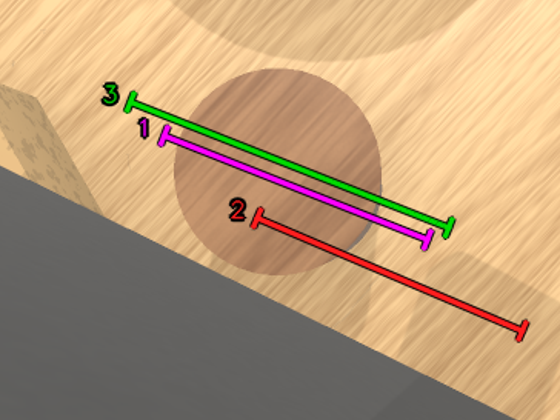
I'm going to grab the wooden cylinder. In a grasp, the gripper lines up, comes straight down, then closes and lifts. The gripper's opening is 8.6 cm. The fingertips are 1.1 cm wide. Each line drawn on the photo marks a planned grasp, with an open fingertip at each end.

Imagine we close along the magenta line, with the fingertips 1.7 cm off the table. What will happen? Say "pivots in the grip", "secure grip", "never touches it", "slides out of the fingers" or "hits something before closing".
secure grip
